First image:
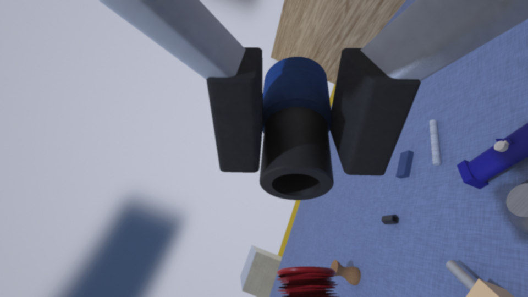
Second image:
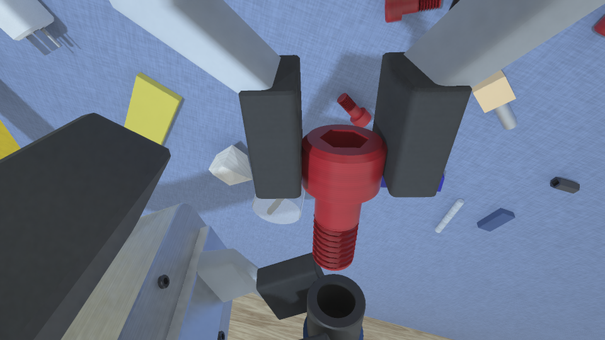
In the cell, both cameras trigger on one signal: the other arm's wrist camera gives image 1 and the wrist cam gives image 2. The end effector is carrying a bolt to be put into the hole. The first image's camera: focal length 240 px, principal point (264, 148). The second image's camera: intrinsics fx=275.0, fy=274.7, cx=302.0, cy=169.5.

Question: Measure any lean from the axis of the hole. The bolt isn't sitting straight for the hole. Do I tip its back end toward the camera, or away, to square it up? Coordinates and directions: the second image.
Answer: Toward
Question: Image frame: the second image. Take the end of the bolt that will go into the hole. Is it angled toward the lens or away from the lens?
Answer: Toward the lens
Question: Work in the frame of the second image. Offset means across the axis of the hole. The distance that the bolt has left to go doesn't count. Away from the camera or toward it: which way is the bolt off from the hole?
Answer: away
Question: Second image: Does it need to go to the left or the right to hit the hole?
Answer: right
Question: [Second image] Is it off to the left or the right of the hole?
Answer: left
